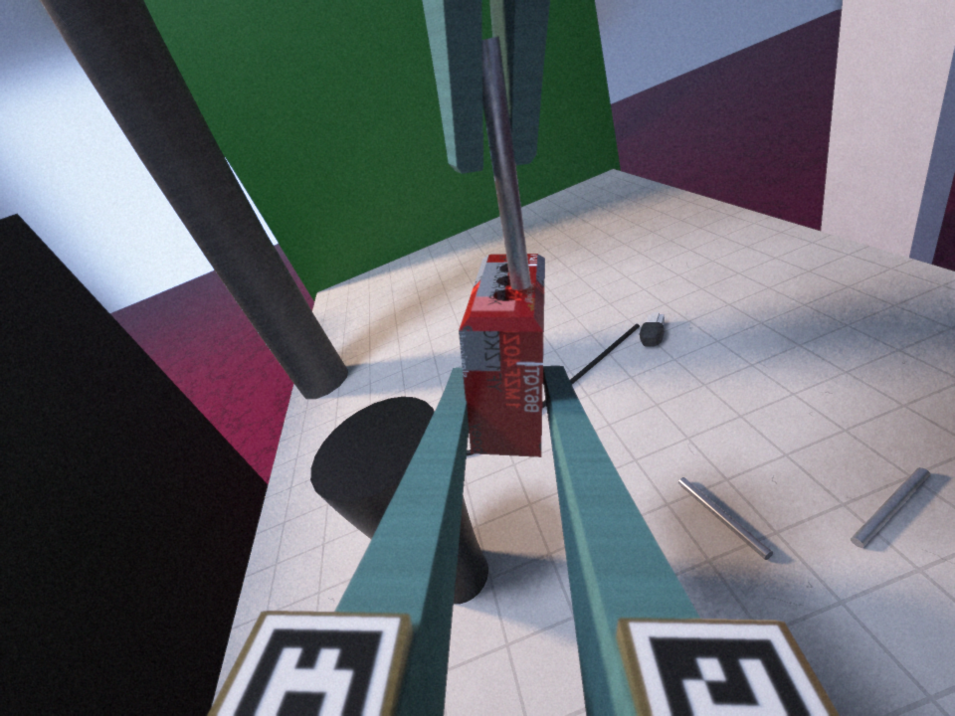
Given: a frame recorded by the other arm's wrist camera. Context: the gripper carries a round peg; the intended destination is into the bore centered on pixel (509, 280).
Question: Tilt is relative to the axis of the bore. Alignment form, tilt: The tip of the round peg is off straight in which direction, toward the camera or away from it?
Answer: The tip is off straight by 2° away from the camera.
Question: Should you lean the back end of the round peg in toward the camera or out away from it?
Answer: away
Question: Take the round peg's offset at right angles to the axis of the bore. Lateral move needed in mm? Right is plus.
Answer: -3 mm
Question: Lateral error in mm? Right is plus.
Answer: 3 mm
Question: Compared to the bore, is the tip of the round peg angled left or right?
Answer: Right.
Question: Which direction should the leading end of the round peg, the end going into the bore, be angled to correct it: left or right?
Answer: left
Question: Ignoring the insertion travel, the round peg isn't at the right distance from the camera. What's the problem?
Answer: It's too close to the camera.
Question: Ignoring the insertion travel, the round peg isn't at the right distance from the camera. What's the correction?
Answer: Move it farther from the camera.
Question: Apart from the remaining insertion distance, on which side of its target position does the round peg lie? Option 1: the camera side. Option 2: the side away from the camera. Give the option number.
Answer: 1
